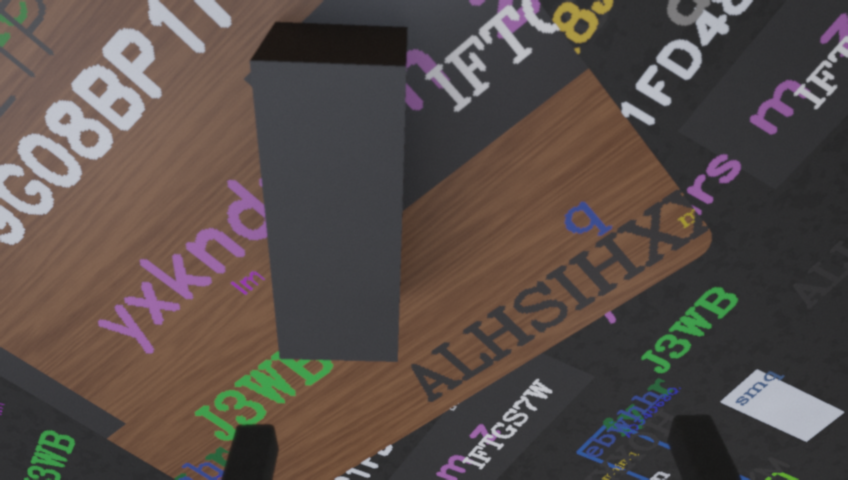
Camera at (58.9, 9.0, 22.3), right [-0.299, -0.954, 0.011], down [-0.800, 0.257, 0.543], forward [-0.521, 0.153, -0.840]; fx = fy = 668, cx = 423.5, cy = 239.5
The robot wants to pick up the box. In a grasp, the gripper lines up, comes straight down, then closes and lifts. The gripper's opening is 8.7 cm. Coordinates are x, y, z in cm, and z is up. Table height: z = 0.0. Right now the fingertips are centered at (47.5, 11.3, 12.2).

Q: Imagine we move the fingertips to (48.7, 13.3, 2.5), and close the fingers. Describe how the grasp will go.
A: It's held firmly, and lifts cleanly.

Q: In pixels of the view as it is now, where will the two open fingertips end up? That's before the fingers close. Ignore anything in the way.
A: (258, 199) and (515, 193)
